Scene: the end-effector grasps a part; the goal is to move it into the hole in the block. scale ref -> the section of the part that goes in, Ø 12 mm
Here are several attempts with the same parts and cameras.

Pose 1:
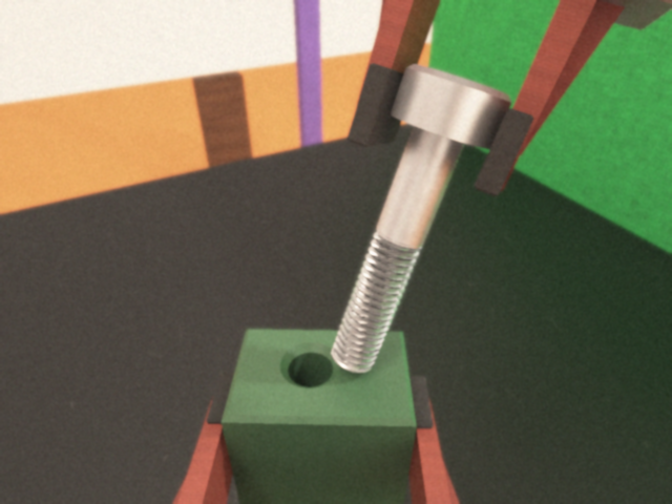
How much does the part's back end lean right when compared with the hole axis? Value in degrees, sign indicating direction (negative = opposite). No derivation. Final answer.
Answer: +17
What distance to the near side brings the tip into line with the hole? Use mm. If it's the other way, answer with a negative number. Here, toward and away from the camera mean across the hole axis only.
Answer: -1
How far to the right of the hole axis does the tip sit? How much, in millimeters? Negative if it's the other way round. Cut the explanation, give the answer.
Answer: +11
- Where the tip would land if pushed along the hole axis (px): (351, 366)

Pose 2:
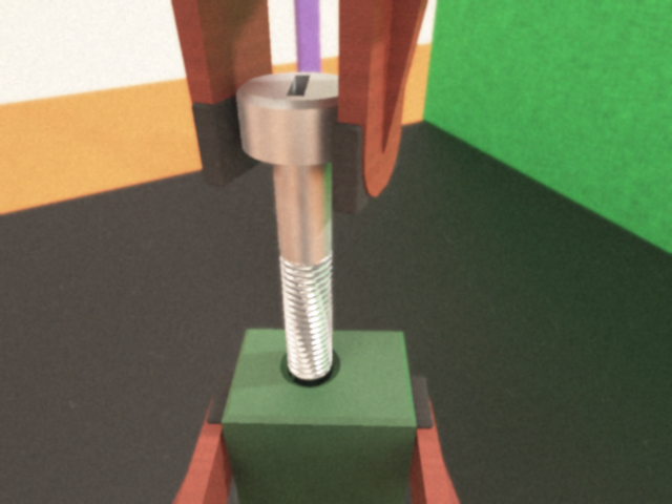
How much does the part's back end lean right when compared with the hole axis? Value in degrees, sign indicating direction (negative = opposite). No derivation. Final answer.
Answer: 0
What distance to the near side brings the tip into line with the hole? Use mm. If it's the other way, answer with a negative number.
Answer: 0
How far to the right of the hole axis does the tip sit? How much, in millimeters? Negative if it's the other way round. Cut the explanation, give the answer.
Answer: 0
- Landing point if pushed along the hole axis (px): (310, 364)

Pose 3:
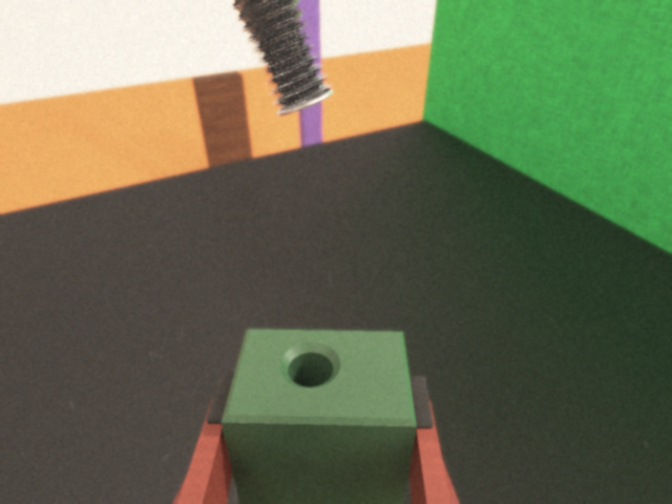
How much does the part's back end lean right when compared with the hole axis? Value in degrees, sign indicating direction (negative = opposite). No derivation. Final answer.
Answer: -20
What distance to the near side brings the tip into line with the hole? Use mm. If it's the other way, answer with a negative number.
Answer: +3
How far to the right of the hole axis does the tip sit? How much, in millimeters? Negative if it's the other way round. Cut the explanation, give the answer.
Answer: +1
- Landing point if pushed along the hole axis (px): (314, 354)

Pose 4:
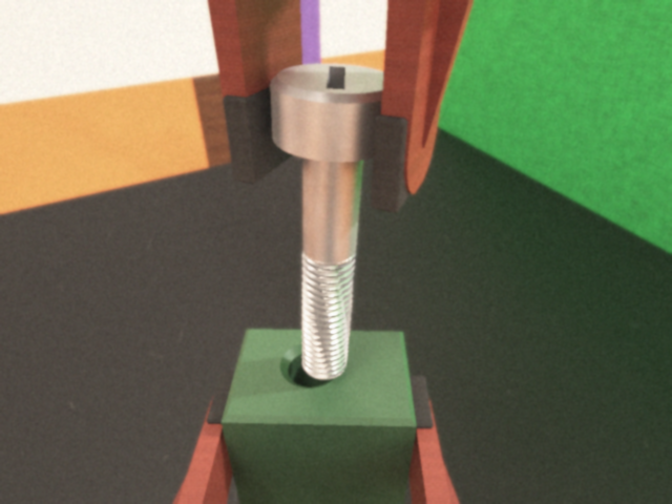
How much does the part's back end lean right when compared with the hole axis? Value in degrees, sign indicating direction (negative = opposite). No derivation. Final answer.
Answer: +2
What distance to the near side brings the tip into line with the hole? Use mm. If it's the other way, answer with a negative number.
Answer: -2
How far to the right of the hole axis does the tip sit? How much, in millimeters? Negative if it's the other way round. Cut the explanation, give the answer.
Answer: +4
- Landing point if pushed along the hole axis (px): (324, 369)

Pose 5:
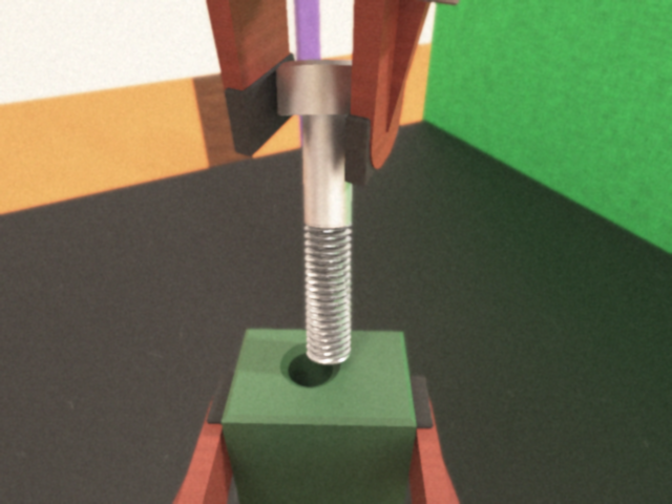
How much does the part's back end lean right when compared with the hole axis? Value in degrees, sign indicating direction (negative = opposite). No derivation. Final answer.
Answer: +1
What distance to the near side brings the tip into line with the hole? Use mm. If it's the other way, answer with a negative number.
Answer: +1
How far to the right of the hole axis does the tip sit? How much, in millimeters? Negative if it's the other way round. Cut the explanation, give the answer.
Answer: +5
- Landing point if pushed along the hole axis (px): (328, 359)

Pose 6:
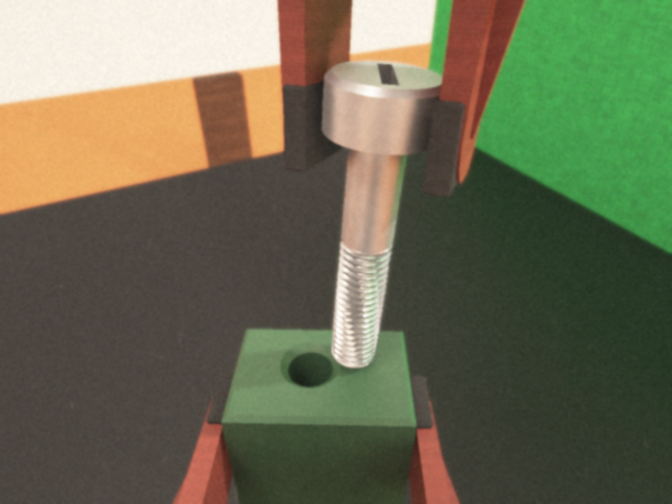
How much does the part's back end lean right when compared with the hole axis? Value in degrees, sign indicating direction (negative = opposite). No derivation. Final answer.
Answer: +4
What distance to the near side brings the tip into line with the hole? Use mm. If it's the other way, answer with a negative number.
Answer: +2
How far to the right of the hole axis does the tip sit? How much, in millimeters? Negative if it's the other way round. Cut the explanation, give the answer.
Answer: +12
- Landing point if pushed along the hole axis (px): (352, 357)

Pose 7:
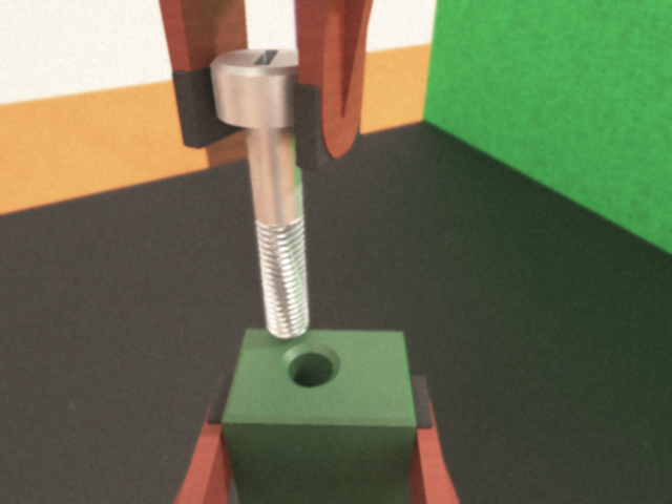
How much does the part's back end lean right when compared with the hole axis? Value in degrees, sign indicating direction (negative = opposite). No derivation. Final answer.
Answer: 0
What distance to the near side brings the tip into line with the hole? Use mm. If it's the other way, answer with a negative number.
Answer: +13
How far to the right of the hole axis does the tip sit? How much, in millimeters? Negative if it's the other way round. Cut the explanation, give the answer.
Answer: -6
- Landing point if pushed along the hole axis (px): (288, 331)

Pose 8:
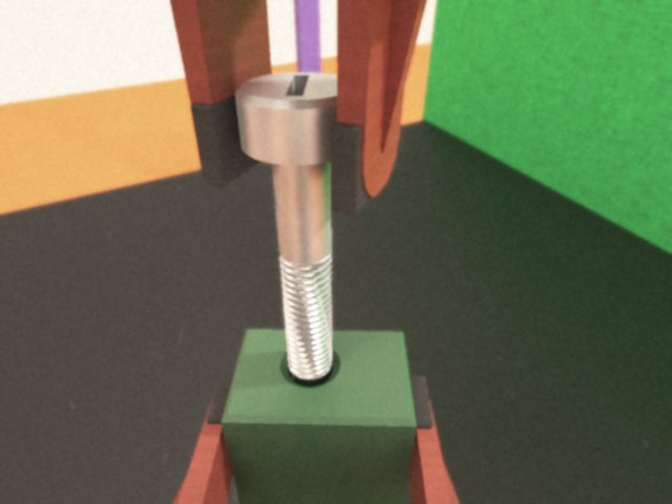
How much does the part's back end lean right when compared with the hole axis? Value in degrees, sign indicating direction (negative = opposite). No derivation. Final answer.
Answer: 0
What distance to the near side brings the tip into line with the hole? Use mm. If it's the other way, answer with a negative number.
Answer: 0
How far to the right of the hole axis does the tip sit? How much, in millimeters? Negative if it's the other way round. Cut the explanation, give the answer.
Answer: 0
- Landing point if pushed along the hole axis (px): (310, 364)
